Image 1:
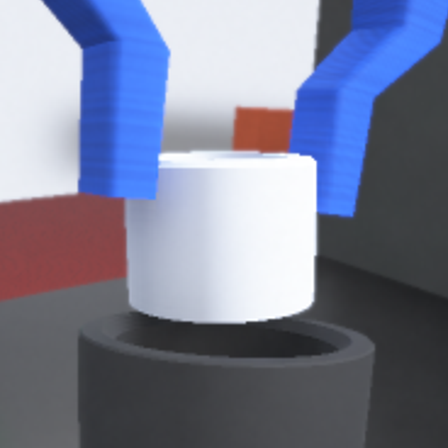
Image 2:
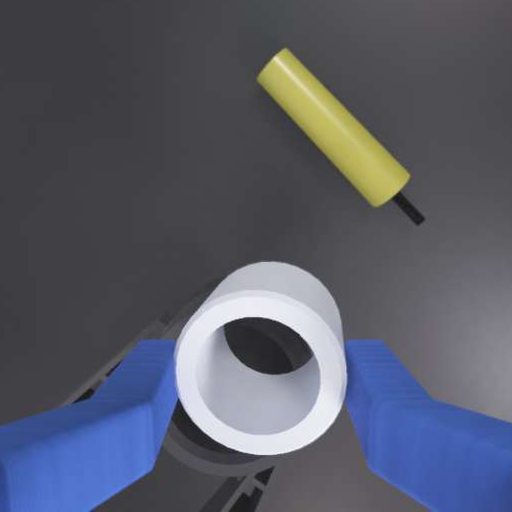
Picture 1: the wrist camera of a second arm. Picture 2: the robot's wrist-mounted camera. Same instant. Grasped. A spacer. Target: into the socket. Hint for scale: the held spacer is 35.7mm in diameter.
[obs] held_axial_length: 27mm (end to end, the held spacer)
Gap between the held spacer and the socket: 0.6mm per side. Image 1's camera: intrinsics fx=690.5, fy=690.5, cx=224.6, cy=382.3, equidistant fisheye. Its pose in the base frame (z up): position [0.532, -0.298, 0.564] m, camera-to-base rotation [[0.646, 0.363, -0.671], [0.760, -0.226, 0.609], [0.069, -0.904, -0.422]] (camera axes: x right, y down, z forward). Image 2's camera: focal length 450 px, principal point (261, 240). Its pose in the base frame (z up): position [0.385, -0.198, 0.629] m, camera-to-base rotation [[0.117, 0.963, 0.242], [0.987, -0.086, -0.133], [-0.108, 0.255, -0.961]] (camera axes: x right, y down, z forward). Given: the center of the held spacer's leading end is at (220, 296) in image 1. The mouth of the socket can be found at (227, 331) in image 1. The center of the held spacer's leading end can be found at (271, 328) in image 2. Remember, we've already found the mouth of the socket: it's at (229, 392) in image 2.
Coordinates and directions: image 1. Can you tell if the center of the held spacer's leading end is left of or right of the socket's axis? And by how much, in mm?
1.4 mm left
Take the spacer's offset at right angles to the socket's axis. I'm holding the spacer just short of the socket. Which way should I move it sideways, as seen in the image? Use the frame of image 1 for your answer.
Right.
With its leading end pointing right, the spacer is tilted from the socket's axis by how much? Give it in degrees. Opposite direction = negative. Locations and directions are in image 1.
3.1
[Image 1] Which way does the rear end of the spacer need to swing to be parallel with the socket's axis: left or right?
right
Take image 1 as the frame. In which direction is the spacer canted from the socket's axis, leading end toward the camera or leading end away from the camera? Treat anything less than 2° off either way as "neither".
away
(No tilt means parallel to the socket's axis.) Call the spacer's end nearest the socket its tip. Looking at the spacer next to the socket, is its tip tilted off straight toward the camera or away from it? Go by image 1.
Its tip is tilted off away from the camera.
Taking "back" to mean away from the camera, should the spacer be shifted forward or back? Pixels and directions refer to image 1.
forward
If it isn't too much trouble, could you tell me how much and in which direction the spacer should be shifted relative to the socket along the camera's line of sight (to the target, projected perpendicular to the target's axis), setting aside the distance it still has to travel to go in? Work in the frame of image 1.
21.8 mm toward the camera
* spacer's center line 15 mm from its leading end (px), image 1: (220, 219)
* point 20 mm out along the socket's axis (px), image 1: (233, 208)
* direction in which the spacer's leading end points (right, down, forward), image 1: [0.00, 0.93, 0.37]
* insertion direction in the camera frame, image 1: [-0.05, 0.97, 0.25]
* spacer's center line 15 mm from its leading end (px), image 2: (264, 352)
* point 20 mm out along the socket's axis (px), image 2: (221, 431)
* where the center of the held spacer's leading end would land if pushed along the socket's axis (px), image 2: (271, 325)
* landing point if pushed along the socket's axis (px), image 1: (220, 311)
